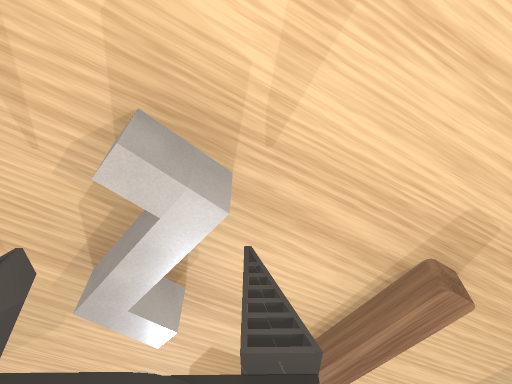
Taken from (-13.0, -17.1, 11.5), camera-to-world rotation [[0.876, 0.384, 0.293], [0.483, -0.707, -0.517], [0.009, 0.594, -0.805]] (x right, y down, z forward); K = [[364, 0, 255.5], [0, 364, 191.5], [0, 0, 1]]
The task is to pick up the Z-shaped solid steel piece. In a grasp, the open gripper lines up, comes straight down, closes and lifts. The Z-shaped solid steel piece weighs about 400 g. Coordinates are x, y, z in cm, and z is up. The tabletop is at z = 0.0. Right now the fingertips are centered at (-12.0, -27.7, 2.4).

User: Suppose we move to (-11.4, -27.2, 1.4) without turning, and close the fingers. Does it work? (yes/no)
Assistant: yes

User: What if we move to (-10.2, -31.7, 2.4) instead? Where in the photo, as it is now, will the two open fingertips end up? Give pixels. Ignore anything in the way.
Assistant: (57, 331) and (236, 329)
